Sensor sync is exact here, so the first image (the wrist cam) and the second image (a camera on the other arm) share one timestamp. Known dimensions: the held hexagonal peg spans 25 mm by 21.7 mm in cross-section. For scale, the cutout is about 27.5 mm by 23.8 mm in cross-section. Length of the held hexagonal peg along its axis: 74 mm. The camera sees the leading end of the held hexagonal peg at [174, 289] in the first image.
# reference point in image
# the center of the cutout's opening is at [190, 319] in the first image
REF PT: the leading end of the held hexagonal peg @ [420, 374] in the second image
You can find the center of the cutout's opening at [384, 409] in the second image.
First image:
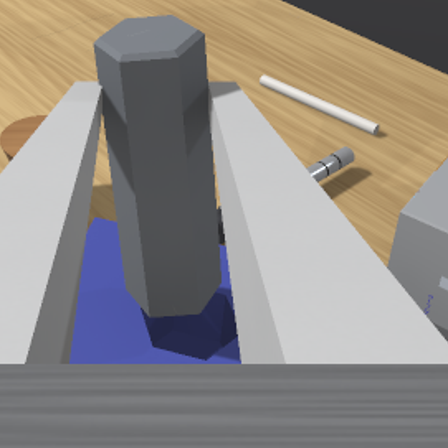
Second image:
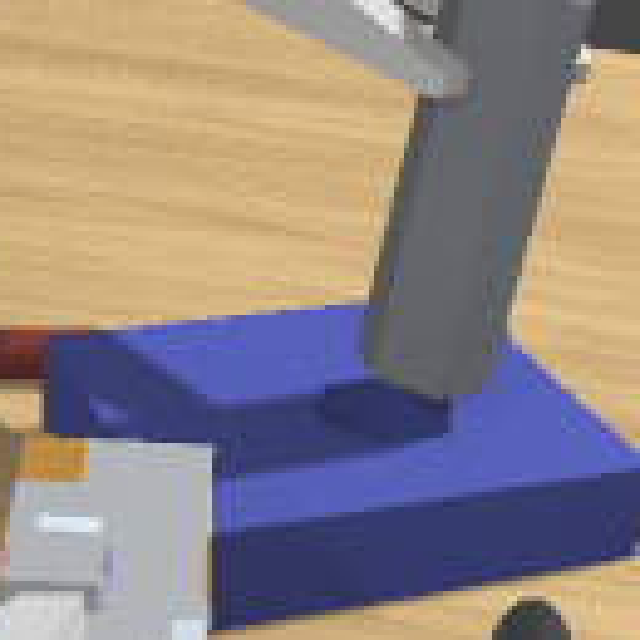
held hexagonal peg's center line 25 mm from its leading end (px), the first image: [166, 211]
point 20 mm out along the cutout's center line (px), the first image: [196, 260]
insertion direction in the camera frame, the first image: [-0.05, 0.89, 0.46]
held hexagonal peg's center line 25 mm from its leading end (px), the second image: [454, 243]
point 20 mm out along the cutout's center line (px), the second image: [396, 307]
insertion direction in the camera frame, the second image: [-0.10, 0.86, 0.50]
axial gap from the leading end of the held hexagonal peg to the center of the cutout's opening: 7.3 mm
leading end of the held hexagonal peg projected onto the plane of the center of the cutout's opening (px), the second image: [416, 410]
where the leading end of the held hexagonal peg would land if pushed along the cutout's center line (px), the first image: [172, 310]
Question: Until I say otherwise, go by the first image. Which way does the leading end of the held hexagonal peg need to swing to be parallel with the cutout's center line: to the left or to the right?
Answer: left
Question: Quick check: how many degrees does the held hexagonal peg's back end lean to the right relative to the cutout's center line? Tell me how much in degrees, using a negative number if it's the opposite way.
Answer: -8
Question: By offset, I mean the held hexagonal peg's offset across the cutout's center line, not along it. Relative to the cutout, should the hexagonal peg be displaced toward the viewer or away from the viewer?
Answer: Toward the viewer
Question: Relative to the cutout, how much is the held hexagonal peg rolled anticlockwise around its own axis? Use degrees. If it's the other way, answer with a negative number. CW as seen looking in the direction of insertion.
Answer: 16
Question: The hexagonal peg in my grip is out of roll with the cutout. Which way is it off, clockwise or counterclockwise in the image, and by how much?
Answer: Counterclockwise, by 16°.
